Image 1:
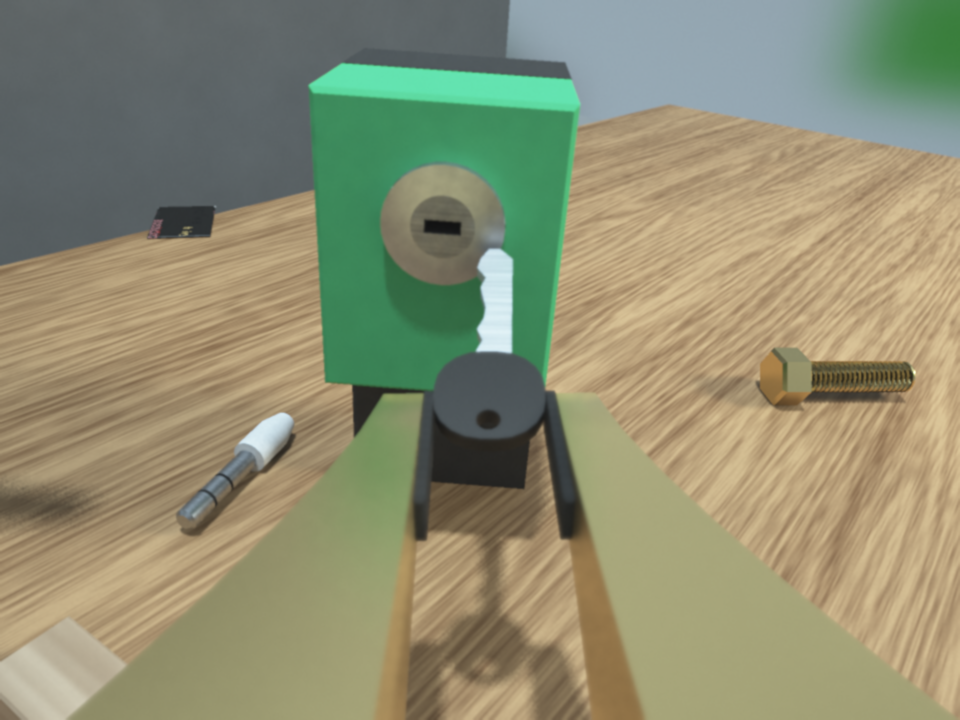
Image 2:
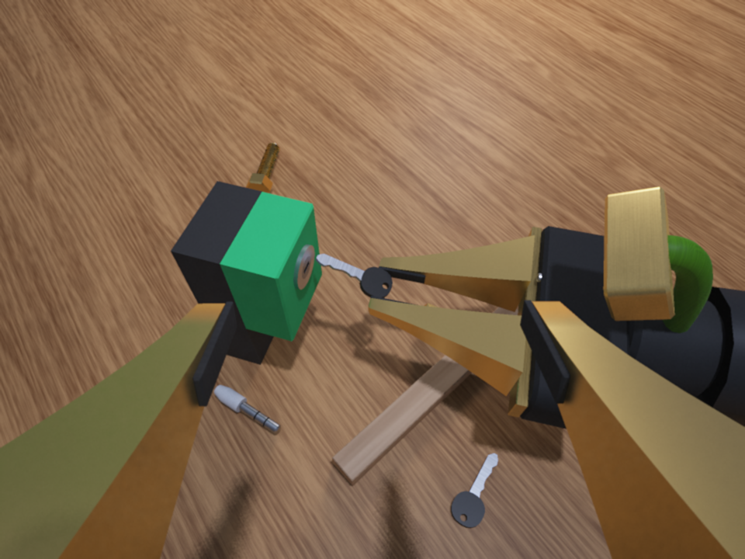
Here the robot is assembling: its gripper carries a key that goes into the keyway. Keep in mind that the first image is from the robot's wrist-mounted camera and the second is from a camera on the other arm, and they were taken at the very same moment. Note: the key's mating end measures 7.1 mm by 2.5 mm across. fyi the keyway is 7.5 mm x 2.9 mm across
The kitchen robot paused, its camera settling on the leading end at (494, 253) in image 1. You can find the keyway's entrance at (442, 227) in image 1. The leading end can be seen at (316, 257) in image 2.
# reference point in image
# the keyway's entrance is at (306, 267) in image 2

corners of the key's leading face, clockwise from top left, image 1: (489, 248), (500, 249), (500, 258), (489, 258)
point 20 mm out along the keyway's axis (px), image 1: (431, 265)
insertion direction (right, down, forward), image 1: [0.05, -0.49, 0.87]
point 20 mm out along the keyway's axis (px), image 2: (340, 276)
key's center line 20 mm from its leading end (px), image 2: (348, 271)
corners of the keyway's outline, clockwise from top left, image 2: (308, 260), (309, 263), (304, 274), (303, 271)
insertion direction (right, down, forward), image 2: [-0.96, -0.24, 0.16]
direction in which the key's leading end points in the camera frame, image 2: [-0.91, -0.39, -0.13]
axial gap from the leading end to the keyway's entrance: 1.6 mm
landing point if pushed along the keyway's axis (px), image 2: (313, 256)
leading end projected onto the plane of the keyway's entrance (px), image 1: (495, 250)
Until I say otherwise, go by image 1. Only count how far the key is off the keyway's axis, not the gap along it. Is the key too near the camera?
No
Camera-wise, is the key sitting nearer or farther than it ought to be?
farther
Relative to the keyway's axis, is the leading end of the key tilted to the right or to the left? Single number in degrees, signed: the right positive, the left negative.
-3.8
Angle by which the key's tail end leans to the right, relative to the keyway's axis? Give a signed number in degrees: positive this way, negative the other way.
+3.8
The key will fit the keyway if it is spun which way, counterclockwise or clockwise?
clockwise
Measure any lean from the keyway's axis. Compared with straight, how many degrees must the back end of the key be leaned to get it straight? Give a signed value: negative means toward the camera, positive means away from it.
-18.5°
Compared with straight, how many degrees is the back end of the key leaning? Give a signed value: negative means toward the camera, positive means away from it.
+18.5°
